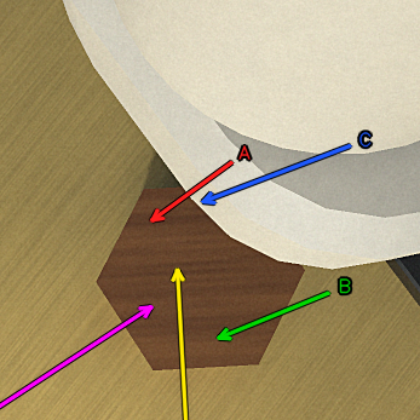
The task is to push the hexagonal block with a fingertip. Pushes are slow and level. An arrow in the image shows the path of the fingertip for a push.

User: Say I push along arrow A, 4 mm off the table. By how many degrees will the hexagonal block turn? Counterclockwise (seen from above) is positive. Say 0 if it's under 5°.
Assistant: 25
